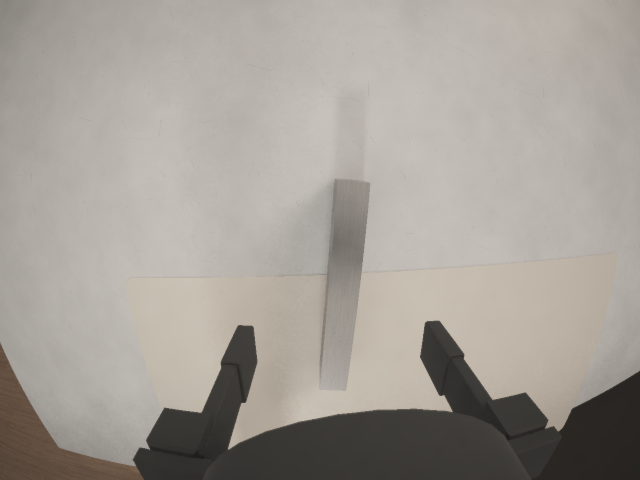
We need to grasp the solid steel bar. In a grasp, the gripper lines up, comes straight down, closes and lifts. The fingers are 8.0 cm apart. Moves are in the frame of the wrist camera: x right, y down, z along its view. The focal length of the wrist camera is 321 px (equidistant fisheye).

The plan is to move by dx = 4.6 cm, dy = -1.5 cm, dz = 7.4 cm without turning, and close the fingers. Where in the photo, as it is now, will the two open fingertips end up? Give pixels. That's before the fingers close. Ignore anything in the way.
(343, 290) and (451, 286)

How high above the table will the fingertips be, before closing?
1.5 cm

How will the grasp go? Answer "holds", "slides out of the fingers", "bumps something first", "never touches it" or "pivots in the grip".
bumps something first
